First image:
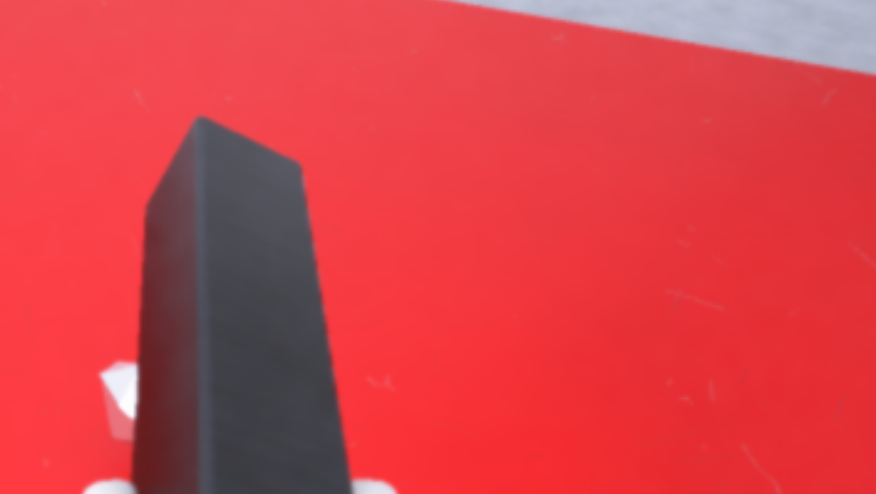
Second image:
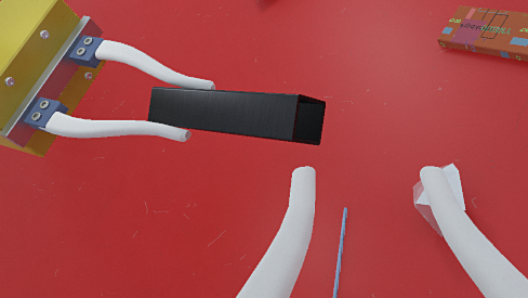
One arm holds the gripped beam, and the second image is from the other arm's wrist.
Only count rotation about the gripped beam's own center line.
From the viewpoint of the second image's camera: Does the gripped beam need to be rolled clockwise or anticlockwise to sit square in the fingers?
Clockwise

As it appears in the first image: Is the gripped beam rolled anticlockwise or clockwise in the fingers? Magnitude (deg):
Clockwise, 26°
